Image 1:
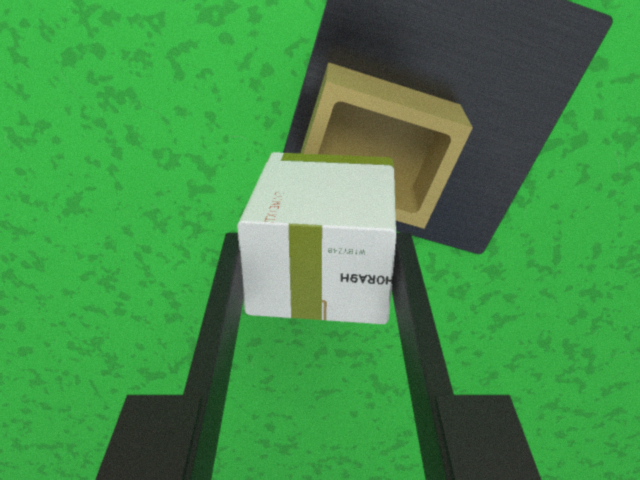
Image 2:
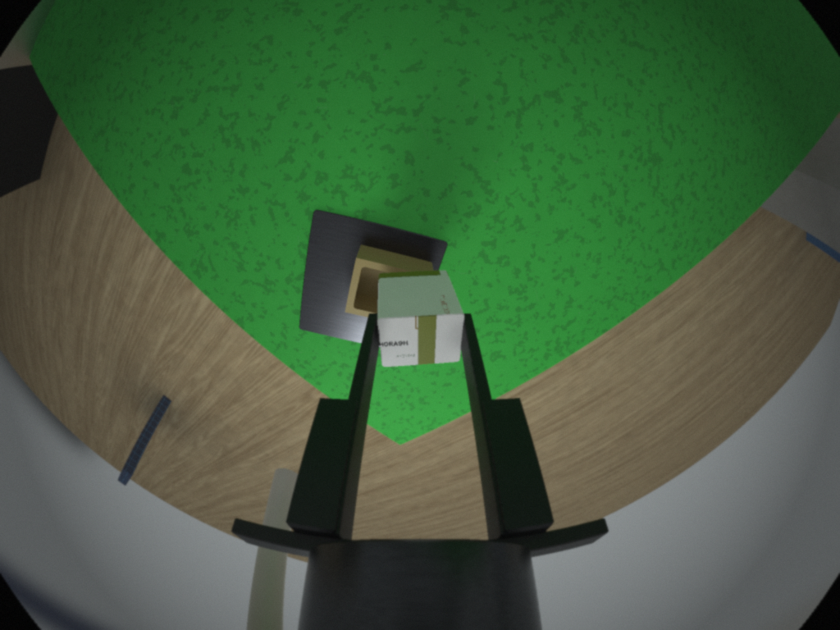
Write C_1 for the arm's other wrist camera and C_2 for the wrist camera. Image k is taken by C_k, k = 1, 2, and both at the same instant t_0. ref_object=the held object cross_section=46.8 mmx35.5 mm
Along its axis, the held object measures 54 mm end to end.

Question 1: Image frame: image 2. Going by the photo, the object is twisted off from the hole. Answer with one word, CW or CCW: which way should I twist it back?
CW

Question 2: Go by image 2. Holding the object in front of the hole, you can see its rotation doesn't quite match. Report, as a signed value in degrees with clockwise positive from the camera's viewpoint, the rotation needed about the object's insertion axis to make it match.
+16.8 degrees

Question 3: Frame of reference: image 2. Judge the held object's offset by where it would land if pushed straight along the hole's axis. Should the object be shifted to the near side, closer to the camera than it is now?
No

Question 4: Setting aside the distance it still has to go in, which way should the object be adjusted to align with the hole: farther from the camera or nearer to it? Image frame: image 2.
Farther

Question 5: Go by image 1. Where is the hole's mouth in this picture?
(378, 160)

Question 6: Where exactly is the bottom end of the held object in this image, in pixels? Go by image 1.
(330, 196)

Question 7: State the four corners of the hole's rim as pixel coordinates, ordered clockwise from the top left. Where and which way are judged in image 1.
(335, 99), (453, 136), (417, 214), (308, 182)

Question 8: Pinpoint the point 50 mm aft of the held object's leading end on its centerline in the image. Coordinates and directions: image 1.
(316, 268)

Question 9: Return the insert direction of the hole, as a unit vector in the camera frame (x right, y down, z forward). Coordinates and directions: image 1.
[0.05, -0.53, 0.85]

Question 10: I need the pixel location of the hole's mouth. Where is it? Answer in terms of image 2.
(388, 295)

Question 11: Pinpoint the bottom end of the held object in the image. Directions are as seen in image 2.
(413, 293)

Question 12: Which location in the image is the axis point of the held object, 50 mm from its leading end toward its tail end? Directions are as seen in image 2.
(420, 337)

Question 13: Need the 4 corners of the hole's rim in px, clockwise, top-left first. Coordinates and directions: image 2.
(361, 266), (425, 281), (411, 321), (352, 308)

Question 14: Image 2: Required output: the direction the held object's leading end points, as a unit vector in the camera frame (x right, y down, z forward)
[-0.10, -0.56, 0.82]

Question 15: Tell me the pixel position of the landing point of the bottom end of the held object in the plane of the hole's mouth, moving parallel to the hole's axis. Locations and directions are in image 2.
(412, 283)

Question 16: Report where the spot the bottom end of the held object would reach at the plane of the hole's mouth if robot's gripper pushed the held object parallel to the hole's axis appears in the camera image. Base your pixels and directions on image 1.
(331, 179)
